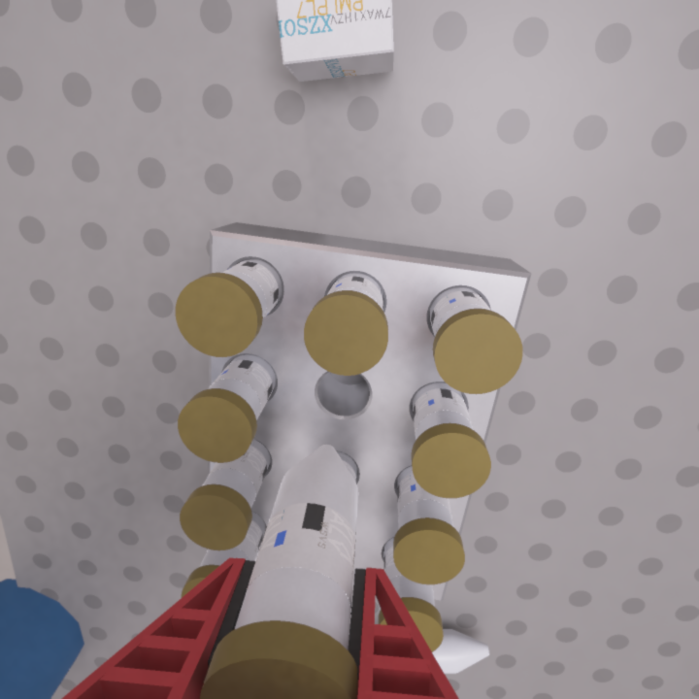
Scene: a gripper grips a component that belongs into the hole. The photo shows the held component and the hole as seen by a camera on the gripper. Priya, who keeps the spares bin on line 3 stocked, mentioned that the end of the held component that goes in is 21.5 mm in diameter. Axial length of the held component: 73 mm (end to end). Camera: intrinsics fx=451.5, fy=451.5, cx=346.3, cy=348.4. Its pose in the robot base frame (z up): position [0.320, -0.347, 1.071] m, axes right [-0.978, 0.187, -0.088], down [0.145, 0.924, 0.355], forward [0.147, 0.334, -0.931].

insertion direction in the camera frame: [0.09, -0.35, 0.93]
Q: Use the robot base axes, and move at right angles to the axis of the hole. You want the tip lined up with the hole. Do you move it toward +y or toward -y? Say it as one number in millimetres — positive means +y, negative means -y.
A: 4.7
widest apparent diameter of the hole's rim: 53 px
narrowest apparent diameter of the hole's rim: 47 px
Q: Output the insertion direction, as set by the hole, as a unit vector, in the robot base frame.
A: [0.00, 0.00, -1.00]
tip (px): [327, 451]
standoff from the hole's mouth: 49.7 mm
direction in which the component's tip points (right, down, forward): [0.07, -0.37, 0.93]
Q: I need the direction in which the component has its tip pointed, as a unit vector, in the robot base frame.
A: [0.02, -0.02, -1.00]
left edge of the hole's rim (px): [317, 388]
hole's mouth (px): [343, 394]
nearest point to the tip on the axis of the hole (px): [328, 464]
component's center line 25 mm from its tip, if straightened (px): [314, 505]
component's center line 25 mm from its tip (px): [316, 507]
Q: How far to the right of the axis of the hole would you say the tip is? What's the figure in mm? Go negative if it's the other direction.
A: -1.3
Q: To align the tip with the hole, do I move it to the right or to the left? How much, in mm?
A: 1.3 mm right
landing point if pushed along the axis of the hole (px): [342, 383]
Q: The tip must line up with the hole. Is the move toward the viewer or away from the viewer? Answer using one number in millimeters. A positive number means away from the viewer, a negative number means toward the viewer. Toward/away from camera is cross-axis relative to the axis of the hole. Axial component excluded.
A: 4.5
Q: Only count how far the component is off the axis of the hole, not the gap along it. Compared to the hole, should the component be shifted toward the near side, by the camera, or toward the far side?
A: Toward the far side, 4.5 mm.
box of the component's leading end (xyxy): [318, 444, 335, 458]
